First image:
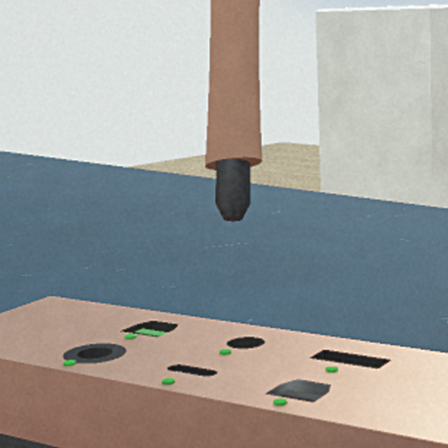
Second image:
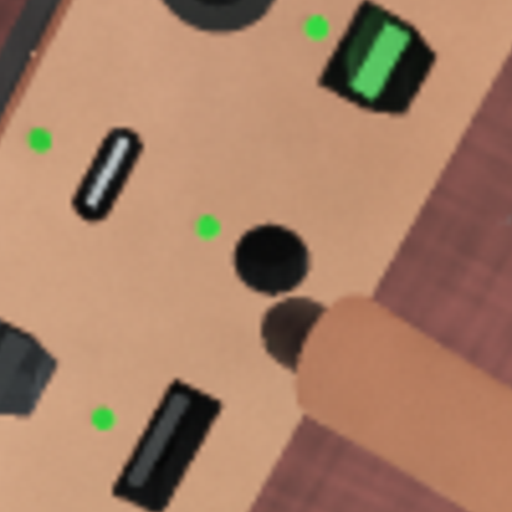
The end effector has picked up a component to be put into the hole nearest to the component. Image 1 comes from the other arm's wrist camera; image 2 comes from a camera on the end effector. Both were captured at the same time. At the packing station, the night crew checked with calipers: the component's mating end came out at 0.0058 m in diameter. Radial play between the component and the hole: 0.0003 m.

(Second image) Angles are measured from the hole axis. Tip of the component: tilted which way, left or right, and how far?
25° to the left
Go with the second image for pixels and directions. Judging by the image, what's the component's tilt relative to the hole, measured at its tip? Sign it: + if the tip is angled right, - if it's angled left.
-25°
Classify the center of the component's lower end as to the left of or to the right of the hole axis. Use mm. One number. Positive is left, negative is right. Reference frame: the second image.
-0.1
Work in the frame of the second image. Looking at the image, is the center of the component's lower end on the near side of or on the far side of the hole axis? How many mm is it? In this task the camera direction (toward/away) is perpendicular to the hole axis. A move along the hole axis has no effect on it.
1.2 mm to the near side
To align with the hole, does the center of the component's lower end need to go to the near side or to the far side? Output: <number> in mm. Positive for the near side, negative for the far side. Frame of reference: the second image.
-1.2
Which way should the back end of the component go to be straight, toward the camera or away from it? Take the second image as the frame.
Toward the camera, by 3°.
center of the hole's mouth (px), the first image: [245, 342]
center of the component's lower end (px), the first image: [232, 219]
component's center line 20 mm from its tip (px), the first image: [233, 105]
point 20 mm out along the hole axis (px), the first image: [240, 227]
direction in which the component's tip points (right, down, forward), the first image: [0.01, 0.97, -0.26]
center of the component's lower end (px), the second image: [279, 321]
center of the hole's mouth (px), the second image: [271, 260]
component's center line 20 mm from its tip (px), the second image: [404, 397]
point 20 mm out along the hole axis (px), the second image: [279, 330]
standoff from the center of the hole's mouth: 21.4 mm
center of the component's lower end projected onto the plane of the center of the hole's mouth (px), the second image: [271, 246]
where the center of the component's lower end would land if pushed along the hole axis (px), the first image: [238, 342]
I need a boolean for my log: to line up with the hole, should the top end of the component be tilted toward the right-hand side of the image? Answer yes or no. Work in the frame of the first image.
no
